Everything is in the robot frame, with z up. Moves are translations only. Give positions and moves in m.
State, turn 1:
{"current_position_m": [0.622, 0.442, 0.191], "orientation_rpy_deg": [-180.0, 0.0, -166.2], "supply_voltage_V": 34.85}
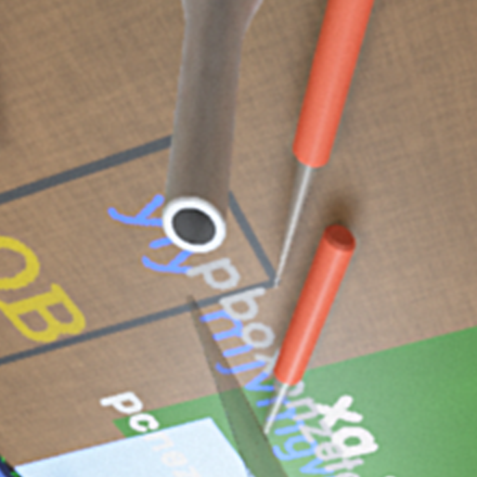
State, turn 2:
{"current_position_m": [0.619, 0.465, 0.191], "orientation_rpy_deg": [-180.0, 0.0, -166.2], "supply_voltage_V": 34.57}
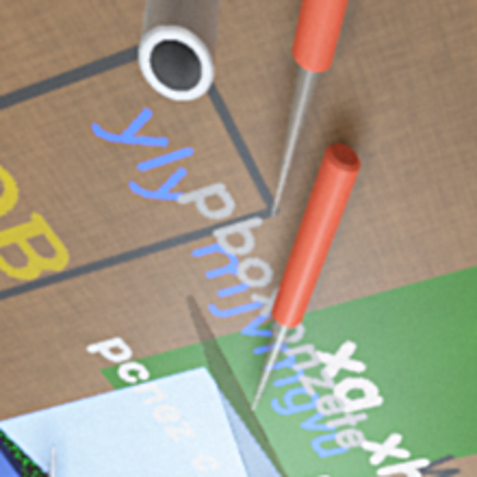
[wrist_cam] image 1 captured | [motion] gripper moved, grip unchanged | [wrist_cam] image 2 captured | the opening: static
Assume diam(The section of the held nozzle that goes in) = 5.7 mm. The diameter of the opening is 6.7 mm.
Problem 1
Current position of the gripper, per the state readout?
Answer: [0.619, 0.465, 0.191]

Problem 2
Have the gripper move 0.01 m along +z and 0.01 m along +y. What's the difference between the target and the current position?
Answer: [0.000, 0.010, 0.010]
